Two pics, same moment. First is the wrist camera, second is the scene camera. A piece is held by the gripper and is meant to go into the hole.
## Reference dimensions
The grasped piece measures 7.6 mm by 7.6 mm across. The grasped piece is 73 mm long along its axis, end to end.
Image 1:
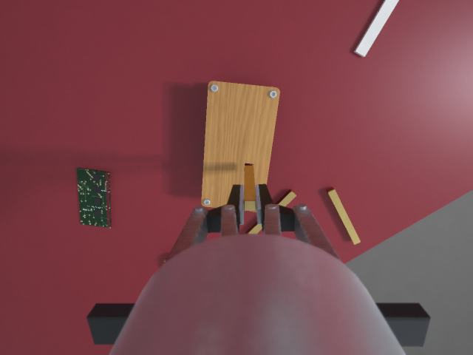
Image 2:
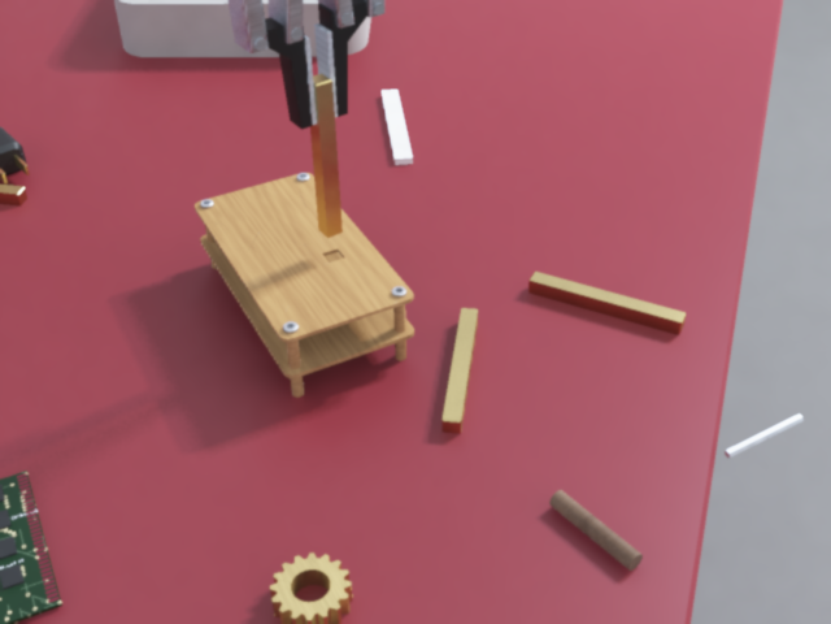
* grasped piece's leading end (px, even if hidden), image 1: (249, 169)
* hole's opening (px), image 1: (248, 167)
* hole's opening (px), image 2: (333, 255)
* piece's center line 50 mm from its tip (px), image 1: (249, 191)
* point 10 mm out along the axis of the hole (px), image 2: (332, 236)
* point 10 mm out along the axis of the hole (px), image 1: (248, 170)
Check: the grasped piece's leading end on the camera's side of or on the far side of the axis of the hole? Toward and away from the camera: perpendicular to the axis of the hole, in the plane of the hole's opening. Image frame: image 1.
camera's side
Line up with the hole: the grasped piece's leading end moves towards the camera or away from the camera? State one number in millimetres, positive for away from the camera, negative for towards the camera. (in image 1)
1.6
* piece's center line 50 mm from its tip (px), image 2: (323, 130)
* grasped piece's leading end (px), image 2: (330, 232)
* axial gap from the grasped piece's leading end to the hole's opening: 11.4 mm
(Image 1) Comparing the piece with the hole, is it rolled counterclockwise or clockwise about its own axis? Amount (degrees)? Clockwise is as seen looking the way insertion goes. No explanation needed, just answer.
counterclockwise, 8°
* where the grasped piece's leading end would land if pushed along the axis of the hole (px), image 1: (249, 165)
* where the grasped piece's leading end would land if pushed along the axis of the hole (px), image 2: (332, 253)
